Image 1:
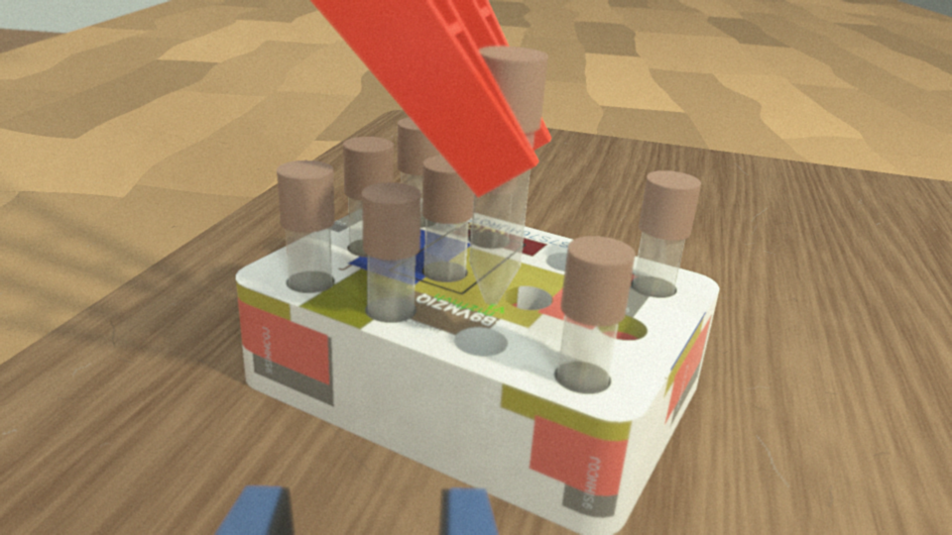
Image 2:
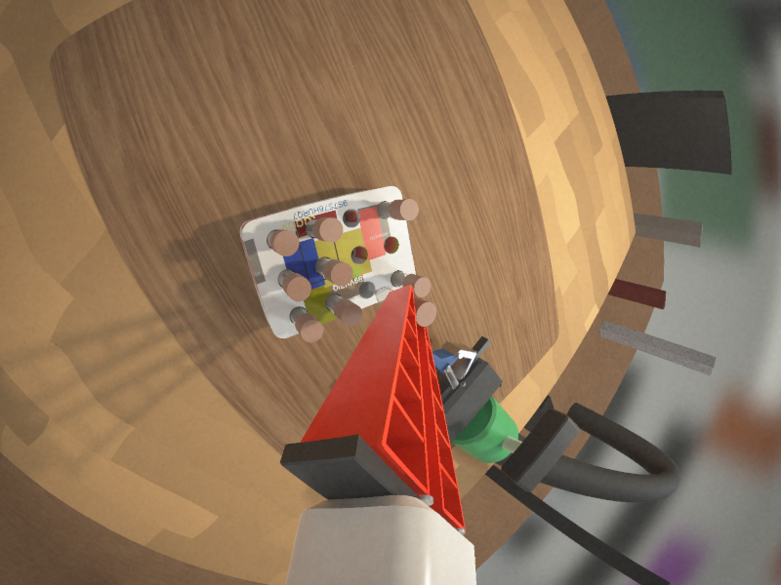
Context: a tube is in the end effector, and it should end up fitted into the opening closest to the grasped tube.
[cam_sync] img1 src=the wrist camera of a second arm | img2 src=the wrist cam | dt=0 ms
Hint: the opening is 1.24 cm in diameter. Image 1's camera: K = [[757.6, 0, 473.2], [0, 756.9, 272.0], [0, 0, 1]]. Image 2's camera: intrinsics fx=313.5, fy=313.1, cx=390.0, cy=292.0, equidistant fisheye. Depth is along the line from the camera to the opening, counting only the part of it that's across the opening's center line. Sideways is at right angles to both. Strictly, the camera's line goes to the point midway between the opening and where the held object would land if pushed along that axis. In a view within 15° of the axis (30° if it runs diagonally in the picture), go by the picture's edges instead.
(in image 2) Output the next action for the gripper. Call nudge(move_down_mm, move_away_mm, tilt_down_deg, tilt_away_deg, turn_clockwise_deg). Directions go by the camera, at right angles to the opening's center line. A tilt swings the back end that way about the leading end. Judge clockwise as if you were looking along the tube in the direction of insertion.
nudge(1.5, -0.9, 0, -1, 0)
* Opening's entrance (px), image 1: (481, 341)
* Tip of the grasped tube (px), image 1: (491, 302)
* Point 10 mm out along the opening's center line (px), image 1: (483, 303)
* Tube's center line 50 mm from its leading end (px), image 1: (511, 76)
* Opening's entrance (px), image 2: (367, 290)
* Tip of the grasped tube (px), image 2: (376, 291)
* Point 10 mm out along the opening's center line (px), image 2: (373, 293)
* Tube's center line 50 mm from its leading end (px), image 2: (421, 312)
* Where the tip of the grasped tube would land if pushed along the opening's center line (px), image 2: (369, 288)
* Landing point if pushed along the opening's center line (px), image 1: (488, 342)
